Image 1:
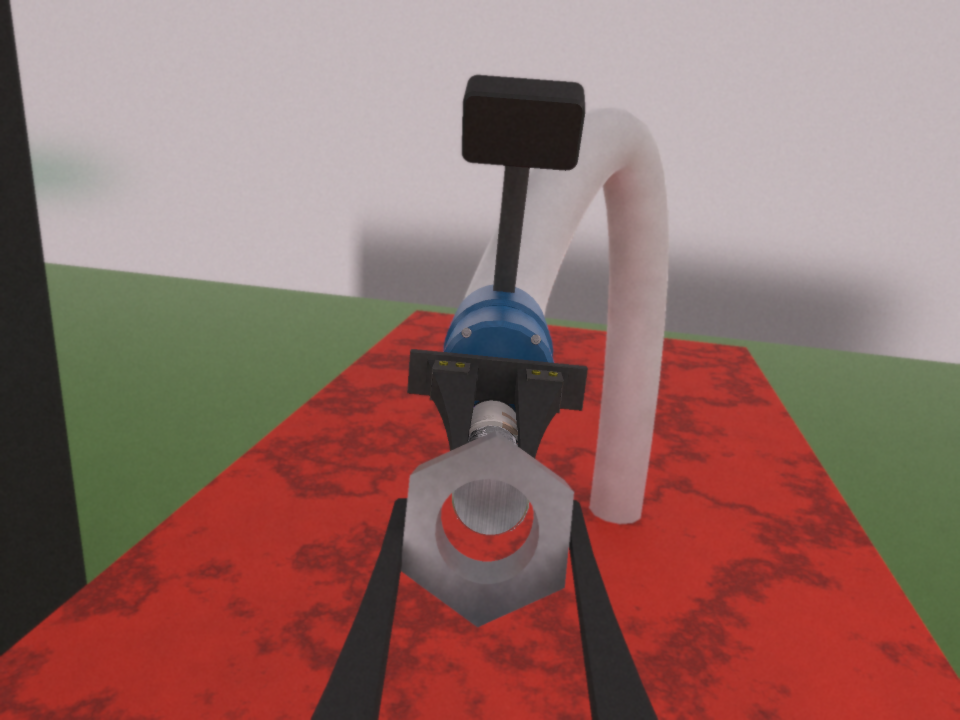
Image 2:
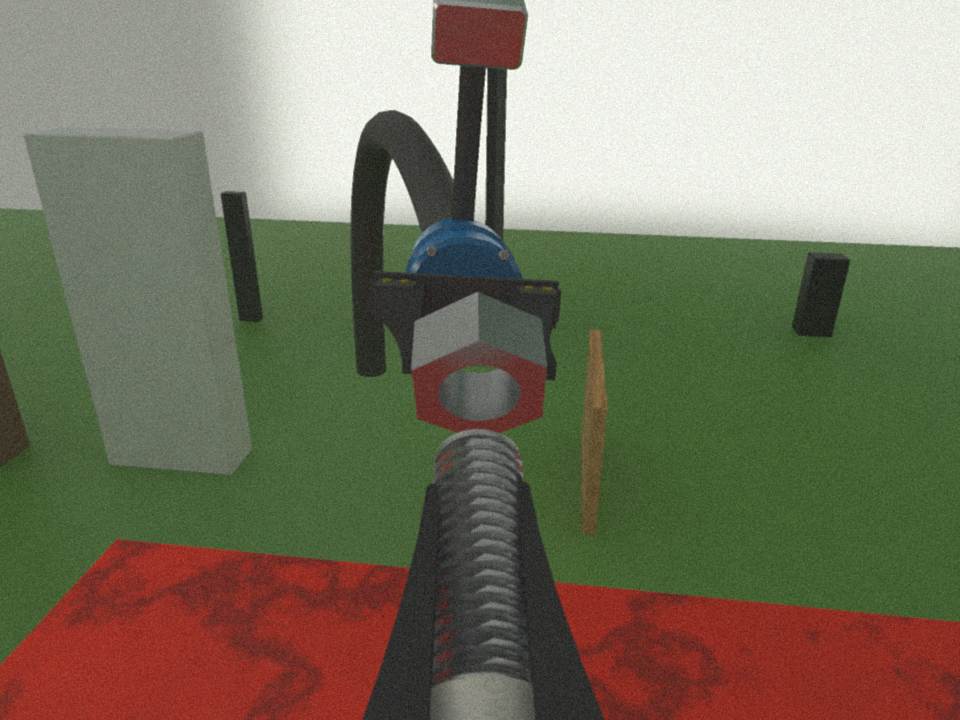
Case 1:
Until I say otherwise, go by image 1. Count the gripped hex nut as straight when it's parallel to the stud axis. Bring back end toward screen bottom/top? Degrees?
Toward screen bottom, 5.7°

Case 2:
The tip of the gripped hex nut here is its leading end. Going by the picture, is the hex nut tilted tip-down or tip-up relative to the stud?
tip-down

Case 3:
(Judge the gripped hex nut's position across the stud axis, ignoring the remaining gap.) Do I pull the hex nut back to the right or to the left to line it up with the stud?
right

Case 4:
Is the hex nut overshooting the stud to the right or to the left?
left

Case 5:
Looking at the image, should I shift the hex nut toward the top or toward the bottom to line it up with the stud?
Shift it toward the bottom of the image.

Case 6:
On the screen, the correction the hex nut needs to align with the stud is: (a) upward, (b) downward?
(b) downward
